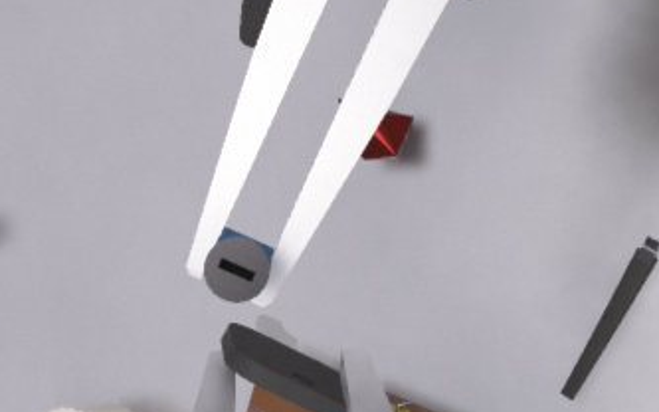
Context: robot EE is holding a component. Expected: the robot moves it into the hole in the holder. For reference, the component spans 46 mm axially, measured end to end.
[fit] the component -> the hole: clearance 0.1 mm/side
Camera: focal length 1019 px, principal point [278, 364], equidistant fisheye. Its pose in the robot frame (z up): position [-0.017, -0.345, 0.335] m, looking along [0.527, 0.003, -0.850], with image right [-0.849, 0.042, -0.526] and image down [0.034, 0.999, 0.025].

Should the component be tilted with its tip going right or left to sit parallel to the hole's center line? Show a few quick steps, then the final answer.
Tip at [272, 323]
30 mm back along its center line: [290, 366]
If it were straight, that would be at [269, 362]
The difference has a component of 21.0 px right
At about 6.19 px/mm, that's 21.0 / 6.19 = 3.4 mm
Its rear end leans asin(3.4 / 30) = 7° that way, so its tip points left
Answer: right
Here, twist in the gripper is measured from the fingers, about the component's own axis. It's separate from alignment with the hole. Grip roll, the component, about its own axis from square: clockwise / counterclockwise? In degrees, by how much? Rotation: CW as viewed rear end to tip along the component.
clockwise, 28°
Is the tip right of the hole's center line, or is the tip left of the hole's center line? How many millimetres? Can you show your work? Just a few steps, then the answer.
Tip at [272, 323], hole at [236, 270]
Gap along the axis ≈ 10.5 mm
Pushed straight in, it lands at [273, 312]
Its miss has a component of 37.0 px right
Scale that way ≈ 5.02 px/mm
Offset = 37.0 / 5.02 = 7.4 mm
Answer: right, 7.4 mm
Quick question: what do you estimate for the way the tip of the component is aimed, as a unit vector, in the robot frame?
[0.58, -0.27, -0.77]
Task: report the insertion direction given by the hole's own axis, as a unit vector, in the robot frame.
[0.49, -0.25, -0.84]
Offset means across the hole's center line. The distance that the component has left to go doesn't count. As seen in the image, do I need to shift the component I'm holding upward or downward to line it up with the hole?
upward
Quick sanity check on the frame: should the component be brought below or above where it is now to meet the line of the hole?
Above
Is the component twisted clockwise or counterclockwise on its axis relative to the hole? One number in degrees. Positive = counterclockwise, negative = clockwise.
-4
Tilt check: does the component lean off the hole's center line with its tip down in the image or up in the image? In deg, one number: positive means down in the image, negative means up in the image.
-1
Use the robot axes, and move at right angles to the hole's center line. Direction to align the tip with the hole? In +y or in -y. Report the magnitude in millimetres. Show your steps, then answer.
Move right ≈ -7.4 mm, along [-0.86, 0.05, -0.52]
Move down in the image ≈ -8.6 mm, along [0.16, 0.97, -0.19]
y: -7.4 × 0.05 + -8.6 × 0.97 = -8.7 mm
Answer: -y, 8.7 mm
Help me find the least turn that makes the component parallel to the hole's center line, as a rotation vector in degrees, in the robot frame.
[2, 6, -1]
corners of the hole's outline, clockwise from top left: [221, 257], [256, 272], [251, 282], [217, 267]
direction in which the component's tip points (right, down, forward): [-0.10, -0.27, 0.96]
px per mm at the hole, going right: 5.0
